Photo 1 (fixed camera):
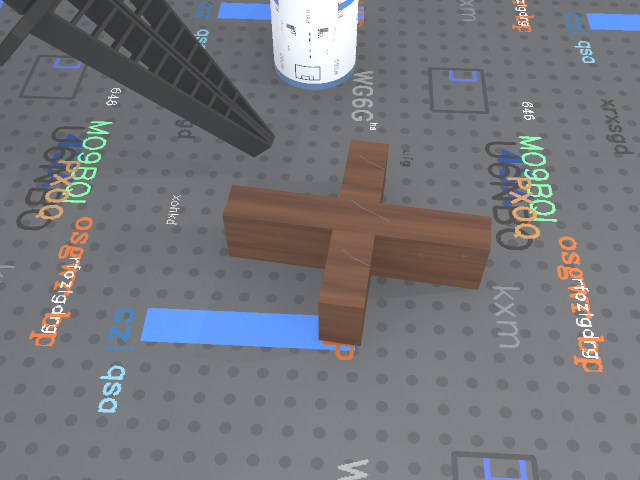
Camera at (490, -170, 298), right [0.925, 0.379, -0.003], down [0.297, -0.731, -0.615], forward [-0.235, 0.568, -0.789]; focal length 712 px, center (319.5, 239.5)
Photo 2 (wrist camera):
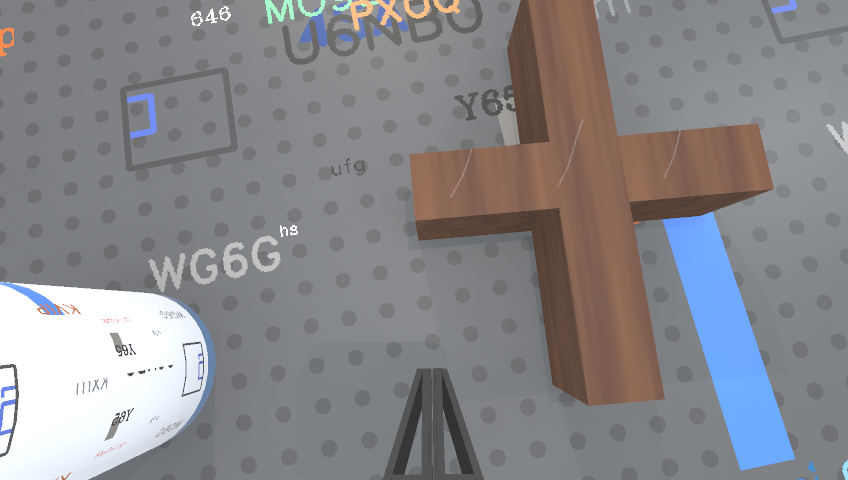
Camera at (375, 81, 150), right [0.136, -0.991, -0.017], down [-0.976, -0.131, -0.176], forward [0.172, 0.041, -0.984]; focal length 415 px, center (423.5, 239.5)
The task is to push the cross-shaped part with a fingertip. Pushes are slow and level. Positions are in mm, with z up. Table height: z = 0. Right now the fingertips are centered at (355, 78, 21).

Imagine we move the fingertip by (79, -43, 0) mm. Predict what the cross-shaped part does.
It slides along with almost no turn.

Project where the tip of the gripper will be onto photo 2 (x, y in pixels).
(594, 150)

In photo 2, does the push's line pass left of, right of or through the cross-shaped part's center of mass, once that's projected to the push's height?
Through it
